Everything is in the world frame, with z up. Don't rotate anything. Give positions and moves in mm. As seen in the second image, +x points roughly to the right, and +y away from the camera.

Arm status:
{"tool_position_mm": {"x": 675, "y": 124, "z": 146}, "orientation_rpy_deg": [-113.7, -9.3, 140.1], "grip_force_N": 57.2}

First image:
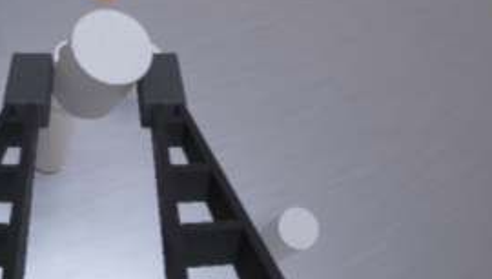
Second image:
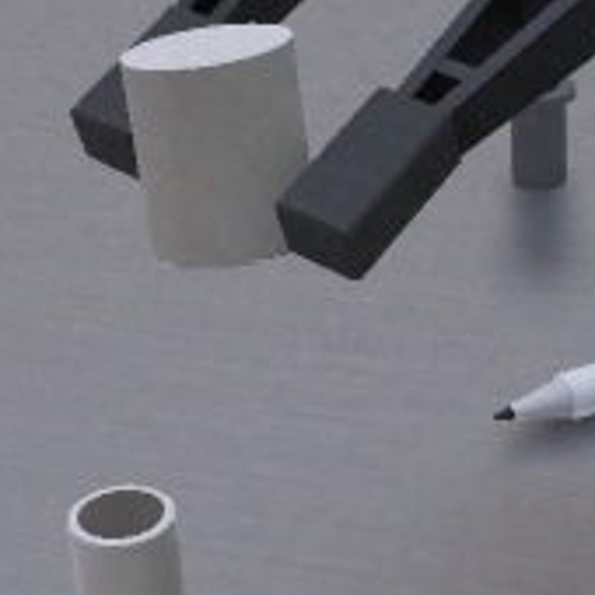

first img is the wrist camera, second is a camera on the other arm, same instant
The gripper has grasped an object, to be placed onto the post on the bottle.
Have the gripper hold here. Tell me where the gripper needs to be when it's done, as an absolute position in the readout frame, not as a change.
{"x": 675, "y": 124, "z": 146}
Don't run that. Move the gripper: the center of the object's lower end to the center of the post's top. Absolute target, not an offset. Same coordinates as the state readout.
{"x": 662, "y": 108, "z": 125}
